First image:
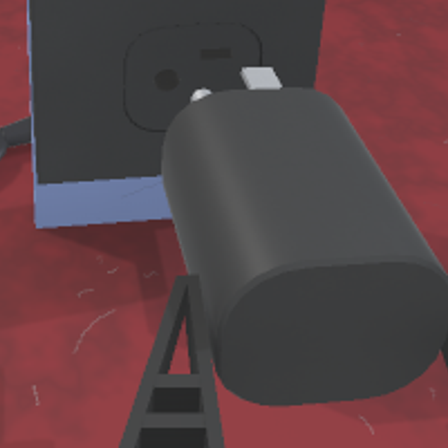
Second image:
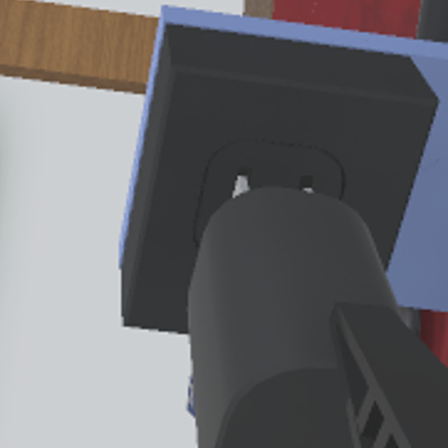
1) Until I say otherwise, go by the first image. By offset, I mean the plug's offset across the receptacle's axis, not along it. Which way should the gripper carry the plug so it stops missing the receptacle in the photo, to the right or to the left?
It should carry it to the left.

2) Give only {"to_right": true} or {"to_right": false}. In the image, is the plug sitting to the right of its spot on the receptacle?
{"to_right": true}

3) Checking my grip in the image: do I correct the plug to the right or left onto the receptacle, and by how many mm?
Left, 6.1 mm

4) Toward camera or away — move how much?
1.6 mm away from the camera.
